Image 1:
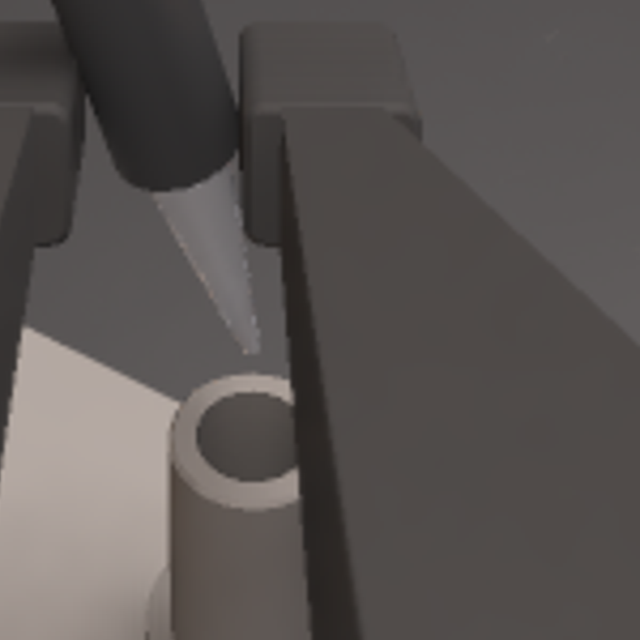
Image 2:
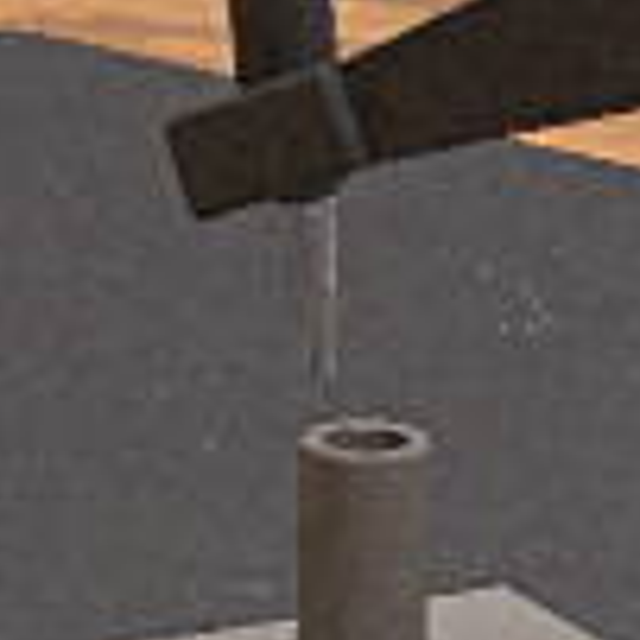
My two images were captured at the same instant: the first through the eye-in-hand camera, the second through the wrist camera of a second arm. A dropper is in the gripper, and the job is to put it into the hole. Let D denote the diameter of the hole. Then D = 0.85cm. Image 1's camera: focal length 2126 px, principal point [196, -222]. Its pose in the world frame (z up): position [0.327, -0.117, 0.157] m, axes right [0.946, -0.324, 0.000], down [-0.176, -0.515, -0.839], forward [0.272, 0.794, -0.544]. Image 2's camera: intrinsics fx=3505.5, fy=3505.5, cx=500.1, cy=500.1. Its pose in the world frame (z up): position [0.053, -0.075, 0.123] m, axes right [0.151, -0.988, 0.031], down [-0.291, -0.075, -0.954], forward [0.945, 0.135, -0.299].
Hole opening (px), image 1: [252, 435]
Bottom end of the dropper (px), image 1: [251, 347]
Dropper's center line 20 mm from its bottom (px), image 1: [184, 161]
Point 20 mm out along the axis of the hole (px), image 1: [256, 244]
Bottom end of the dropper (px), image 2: [323, 387]
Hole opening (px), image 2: [366, 439]
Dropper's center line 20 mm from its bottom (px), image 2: [302, 197]
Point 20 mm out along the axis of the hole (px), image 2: [370, 232]
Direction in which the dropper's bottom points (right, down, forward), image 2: [0.07, 0.86, 0.51]
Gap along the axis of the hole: 4.4 mm
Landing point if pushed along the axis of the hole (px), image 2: [322, 431]
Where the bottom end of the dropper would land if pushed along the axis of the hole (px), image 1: [250, 386]
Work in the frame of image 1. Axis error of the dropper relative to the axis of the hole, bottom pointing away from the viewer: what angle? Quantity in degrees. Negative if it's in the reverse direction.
1
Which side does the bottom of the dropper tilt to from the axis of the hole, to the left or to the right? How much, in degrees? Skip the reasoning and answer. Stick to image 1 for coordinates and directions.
14° right
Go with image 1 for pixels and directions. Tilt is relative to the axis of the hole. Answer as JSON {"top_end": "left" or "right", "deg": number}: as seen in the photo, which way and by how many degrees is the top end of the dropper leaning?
{"top_end": "left", "deg": 14}
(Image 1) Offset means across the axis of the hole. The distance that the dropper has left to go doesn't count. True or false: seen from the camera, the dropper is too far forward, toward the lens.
False
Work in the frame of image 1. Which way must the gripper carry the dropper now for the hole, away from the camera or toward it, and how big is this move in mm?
Toward the camera, 4.7 mm.
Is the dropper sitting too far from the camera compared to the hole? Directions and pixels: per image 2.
Yes
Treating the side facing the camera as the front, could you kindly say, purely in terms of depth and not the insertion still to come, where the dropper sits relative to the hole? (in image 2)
Behind it
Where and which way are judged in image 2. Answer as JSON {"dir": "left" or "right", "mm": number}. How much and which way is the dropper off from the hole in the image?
{"dir": "left", "mm": 4.1}
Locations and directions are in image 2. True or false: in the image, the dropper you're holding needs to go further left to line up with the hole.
False
